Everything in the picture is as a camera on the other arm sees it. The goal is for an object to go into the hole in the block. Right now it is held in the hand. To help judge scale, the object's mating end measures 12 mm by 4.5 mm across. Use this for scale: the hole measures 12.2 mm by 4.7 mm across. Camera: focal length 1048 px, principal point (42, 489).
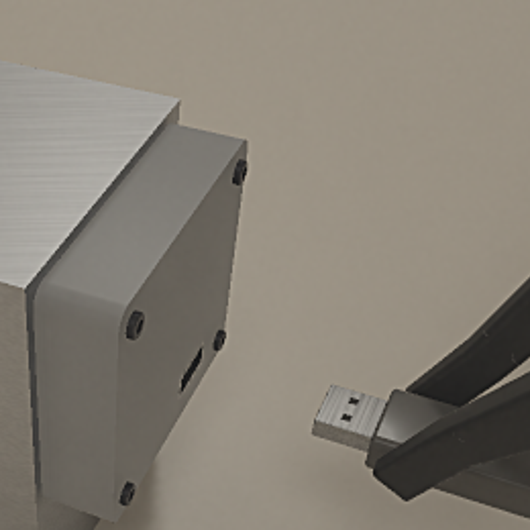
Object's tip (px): (321, 409)
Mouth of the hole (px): (191, 369)
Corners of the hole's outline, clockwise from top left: (202, 344), (200, 361), (179, 395), (181, 379)
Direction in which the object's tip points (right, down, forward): [-0.89, -0.32, 0.32]
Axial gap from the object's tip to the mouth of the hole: 28 mm
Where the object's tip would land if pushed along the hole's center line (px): (193, 370)
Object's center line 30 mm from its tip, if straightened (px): (468, 453)
